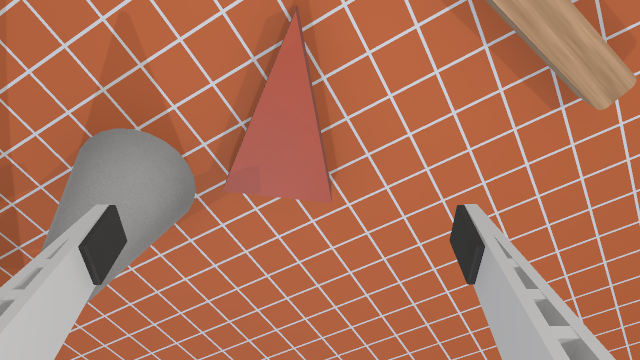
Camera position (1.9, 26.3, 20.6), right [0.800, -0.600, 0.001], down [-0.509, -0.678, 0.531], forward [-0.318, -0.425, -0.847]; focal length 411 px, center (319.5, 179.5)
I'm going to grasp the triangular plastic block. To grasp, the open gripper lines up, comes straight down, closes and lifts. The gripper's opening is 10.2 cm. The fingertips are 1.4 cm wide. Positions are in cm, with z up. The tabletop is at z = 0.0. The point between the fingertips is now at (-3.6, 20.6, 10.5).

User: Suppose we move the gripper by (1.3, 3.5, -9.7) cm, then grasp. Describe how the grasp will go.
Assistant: It's held firmly, and lifts cleanly.
